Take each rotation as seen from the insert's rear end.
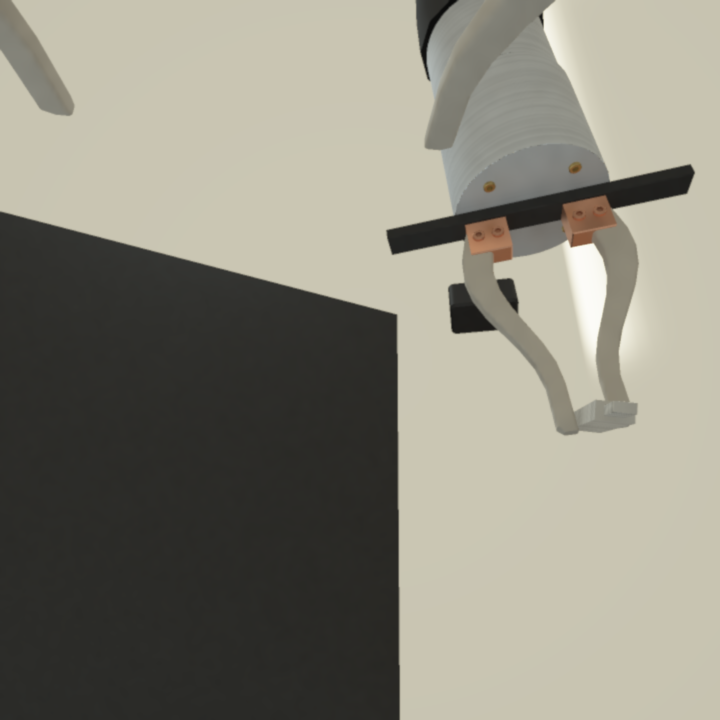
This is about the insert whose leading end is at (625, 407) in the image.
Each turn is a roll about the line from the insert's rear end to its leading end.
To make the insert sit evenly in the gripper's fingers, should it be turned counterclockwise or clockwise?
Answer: clockwise

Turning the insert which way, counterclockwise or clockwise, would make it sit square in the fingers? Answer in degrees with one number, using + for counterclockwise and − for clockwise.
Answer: -15
